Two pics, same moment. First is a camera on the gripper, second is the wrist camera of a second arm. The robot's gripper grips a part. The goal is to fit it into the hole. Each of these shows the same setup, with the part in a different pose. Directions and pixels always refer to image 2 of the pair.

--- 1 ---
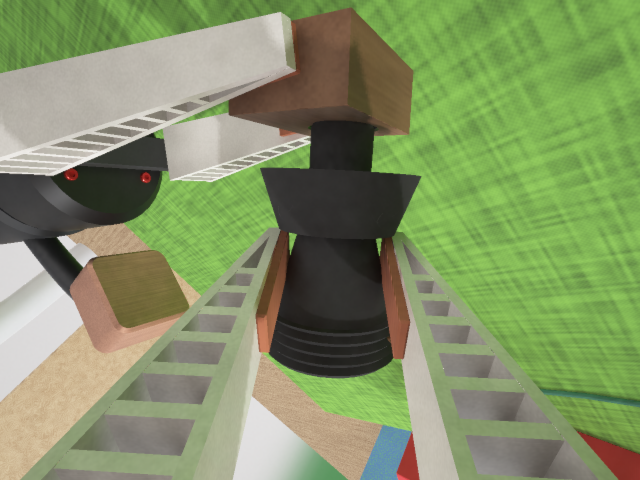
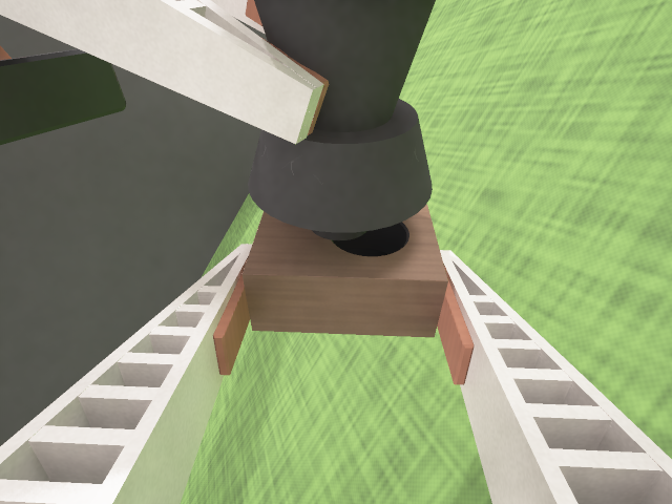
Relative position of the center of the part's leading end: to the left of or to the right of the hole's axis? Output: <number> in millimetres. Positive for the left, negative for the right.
8.2
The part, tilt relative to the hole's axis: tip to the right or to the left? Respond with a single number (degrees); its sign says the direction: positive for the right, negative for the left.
0
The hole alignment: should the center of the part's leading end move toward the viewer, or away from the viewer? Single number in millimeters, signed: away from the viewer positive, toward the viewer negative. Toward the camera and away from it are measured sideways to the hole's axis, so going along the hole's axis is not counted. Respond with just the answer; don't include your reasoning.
-3.6
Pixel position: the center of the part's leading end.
x=339, y=221

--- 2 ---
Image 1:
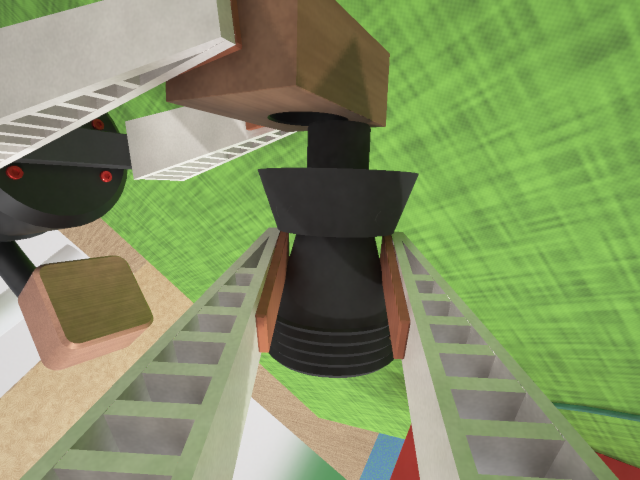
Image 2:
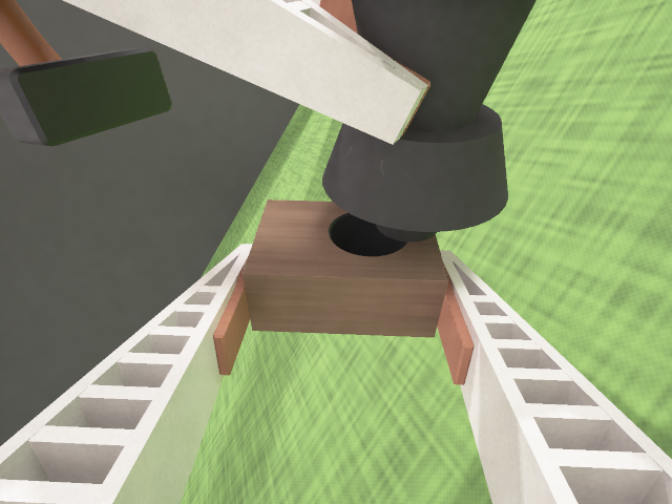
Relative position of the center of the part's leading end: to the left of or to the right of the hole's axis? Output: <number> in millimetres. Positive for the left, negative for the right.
-10.0
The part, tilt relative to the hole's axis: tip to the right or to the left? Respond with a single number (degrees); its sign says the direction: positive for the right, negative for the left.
0
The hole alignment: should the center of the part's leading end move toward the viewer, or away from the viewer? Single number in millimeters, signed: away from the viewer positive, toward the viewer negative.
-5.4
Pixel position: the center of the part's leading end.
x=406, y=223

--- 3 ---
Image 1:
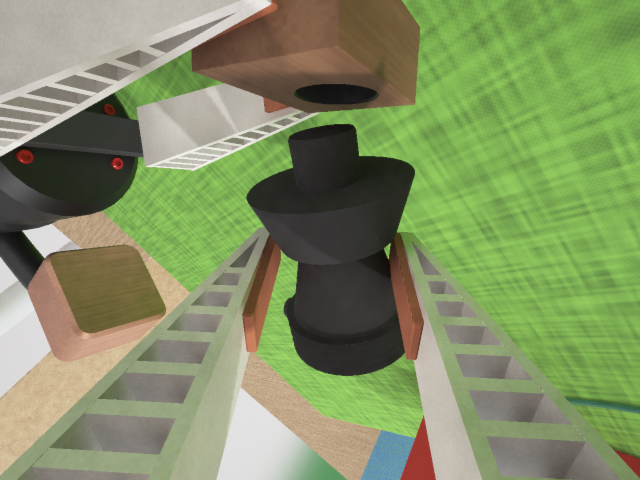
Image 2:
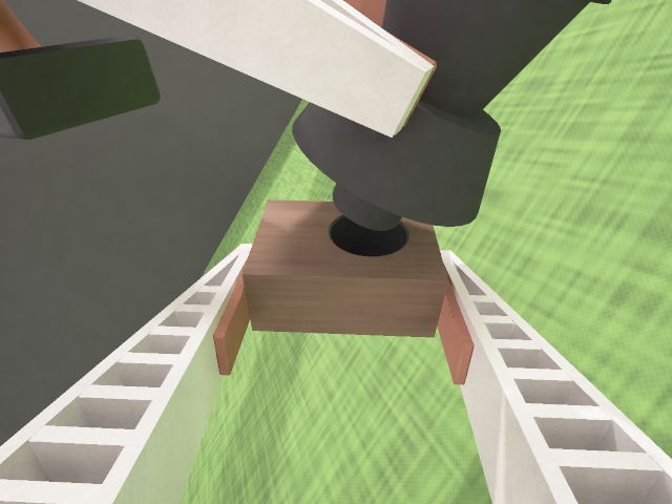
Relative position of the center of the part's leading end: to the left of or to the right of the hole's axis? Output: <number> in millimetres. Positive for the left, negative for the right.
1.4
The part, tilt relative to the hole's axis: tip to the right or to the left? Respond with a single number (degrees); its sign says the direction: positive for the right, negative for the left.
-21
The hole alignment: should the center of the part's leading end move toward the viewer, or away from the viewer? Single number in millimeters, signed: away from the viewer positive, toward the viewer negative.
3.2
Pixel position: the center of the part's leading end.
x=364, y=208

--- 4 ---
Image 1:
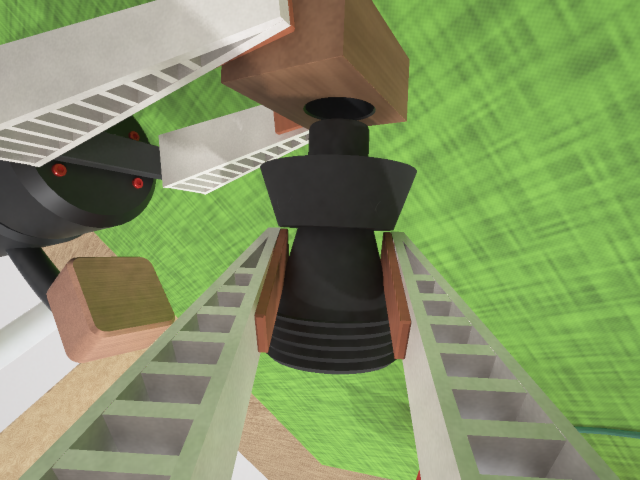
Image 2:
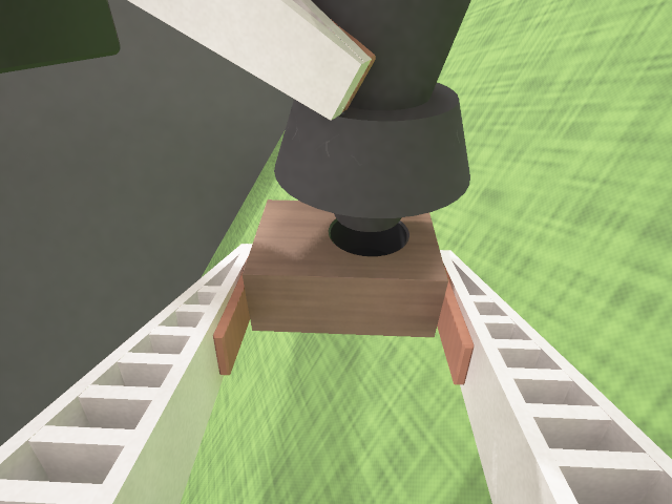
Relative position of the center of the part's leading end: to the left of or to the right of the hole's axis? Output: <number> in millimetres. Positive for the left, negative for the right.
0.6
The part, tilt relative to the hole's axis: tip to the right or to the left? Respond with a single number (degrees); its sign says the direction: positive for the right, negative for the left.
0
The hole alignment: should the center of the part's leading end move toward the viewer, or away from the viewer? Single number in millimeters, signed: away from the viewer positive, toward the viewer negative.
-0.5
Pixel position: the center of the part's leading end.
x=367, y=213
